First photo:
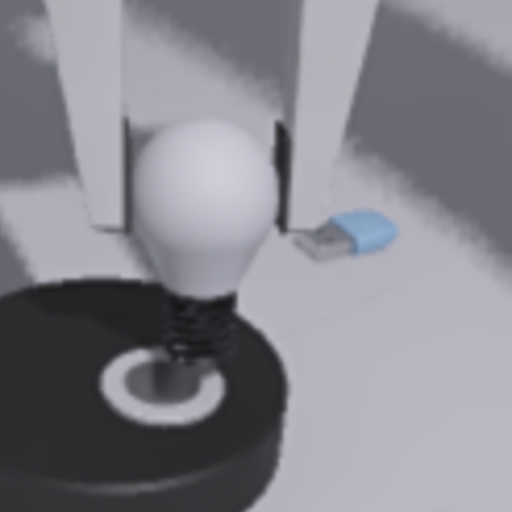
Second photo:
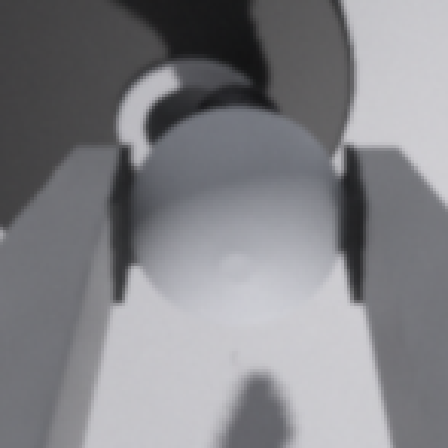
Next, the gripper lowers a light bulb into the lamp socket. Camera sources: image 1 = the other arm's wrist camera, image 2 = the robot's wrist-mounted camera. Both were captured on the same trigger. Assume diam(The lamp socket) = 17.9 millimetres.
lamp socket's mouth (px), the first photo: (162, 382)
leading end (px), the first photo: (199, 351)
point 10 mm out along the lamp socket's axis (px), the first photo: (164, 345)
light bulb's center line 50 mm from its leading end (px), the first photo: (205, 134)
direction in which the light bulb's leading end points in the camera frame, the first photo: [-0.05, 0.87, 0.48]
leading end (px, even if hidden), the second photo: (237, 125)
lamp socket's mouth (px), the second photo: (192, 128)
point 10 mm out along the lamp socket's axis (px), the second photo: (191, 157)
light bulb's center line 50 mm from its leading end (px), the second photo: (237, 258)
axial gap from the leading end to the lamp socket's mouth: 0.0056 m
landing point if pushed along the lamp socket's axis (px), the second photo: (237, 109)
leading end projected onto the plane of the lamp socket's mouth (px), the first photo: (197, 371)
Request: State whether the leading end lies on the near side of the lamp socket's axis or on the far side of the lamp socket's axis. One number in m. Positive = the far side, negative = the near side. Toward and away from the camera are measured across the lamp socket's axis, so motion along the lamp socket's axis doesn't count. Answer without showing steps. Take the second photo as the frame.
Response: -0.0041
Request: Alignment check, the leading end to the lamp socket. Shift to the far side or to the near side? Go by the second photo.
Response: far side
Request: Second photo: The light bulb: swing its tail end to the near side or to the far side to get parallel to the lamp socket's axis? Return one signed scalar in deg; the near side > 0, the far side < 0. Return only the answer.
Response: -9.9
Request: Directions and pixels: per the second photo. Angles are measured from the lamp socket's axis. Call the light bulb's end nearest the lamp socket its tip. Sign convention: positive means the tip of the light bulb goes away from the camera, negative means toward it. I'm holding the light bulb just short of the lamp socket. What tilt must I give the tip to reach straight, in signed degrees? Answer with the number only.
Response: -9.9
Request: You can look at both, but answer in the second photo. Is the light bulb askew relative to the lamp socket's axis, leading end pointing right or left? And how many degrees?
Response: right, 1.2°
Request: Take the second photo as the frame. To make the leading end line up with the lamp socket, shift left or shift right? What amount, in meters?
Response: left, 0.0083 m
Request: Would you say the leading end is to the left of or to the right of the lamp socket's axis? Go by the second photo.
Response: right
